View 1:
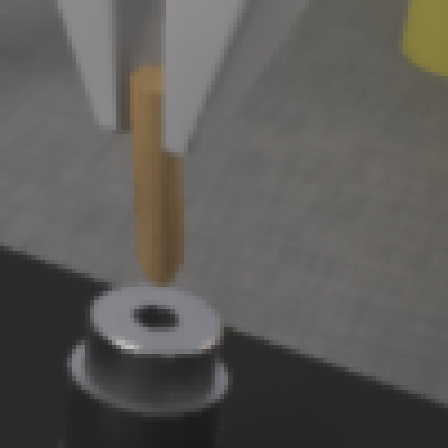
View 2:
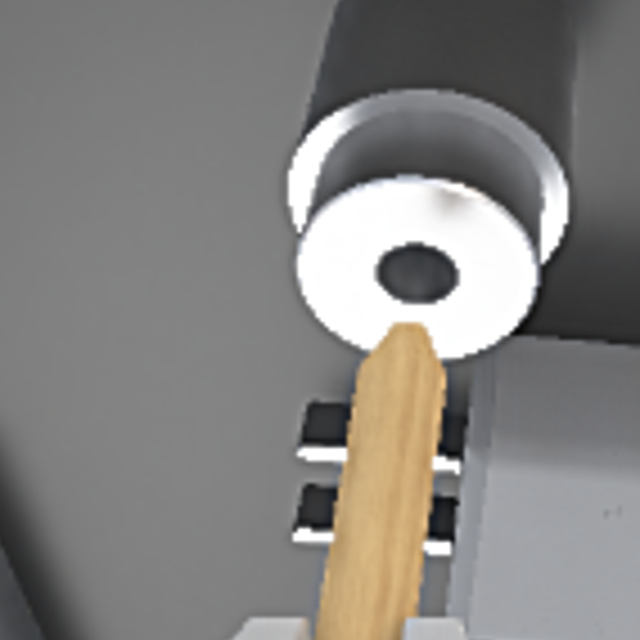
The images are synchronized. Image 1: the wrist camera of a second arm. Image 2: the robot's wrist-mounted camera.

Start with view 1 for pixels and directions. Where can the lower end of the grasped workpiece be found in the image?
x=161, y=279
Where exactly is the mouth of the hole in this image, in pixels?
x=156, y=317
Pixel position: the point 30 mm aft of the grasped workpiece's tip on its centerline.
x=155, y=112
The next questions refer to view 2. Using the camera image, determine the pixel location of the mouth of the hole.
x=417, y=274
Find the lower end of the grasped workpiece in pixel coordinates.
x=408, y=330
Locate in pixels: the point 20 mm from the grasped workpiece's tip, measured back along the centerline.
x=374, y=569
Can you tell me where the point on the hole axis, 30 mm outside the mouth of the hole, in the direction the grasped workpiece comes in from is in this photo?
x=369, y=573
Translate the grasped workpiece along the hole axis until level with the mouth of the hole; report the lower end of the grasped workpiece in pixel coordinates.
x=417, y=274
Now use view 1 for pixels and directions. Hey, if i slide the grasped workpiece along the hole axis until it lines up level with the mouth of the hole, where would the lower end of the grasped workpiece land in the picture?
x=156, y=317
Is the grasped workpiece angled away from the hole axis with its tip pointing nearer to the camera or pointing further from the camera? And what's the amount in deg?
Further, 11 degrees
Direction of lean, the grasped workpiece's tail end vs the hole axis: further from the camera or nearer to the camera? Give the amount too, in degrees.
Nearer, 11 degrees
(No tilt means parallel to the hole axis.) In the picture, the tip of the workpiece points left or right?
right
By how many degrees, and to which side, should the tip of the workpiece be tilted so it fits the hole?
8° to the left
